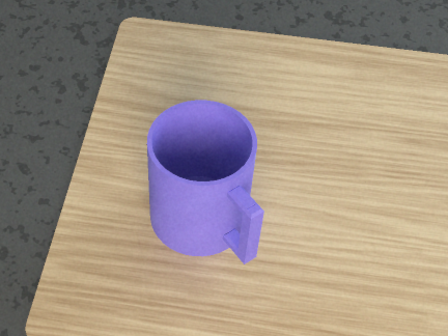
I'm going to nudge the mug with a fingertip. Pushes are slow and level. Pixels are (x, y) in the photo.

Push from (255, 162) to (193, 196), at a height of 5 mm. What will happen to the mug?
It slides, and turns counterclockwise by about 30° (seen from above).
